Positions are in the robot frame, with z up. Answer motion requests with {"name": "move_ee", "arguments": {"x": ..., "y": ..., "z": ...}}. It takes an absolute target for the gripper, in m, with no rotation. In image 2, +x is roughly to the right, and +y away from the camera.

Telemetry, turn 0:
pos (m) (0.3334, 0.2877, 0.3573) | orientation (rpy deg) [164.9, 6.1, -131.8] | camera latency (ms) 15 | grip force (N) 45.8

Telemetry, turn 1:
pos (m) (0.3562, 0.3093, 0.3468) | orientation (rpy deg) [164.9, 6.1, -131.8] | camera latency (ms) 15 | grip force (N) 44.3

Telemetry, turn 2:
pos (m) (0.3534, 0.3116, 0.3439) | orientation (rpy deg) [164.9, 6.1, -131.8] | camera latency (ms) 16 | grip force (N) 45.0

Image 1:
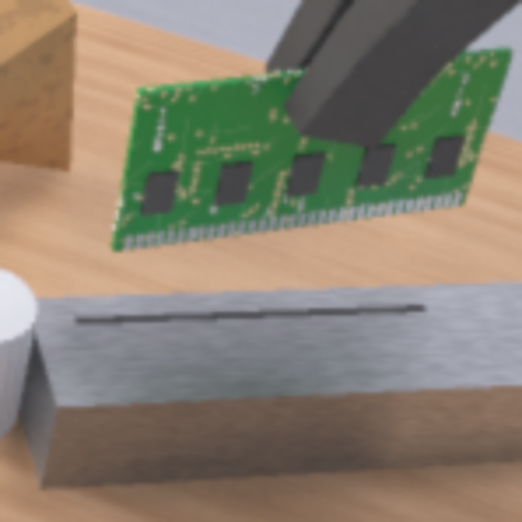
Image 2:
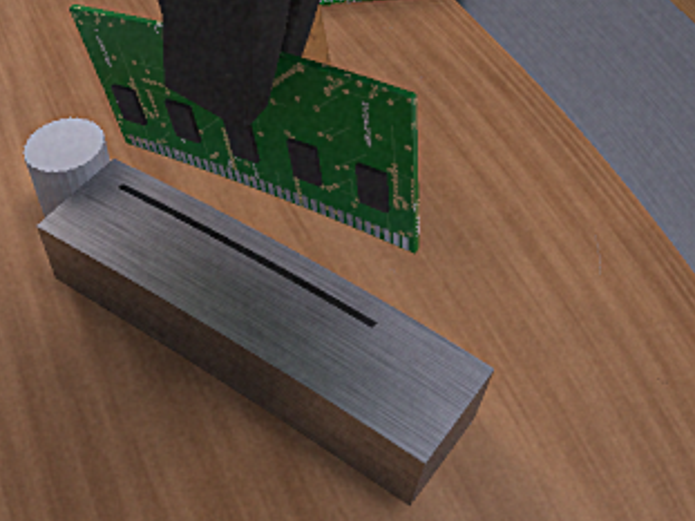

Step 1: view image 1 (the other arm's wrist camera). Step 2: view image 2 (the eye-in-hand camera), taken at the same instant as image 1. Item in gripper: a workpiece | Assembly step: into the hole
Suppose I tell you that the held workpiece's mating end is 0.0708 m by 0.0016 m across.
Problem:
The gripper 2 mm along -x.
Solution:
{"name": "move_ee", "arguments": {"x": 0.3514, "y": 0.3116, "z": 0.3439}}
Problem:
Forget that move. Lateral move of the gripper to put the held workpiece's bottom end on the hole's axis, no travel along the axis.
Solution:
{"name": "move_ee", "arguments": {"x": 0.3481, "y": 0.3124, "z": 0.3439}}
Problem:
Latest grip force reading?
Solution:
45.0 N
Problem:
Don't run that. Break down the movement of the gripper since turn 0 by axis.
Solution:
(0.0200, 0.0239, -0.0134)
